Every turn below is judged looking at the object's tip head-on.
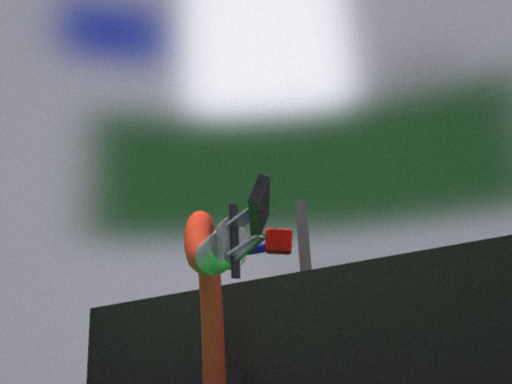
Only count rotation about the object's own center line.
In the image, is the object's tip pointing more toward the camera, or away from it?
Toward

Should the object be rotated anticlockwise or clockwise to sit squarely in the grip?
Anticlockwise

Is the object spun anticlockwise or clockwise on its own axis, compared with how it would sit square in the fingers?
Clockwise
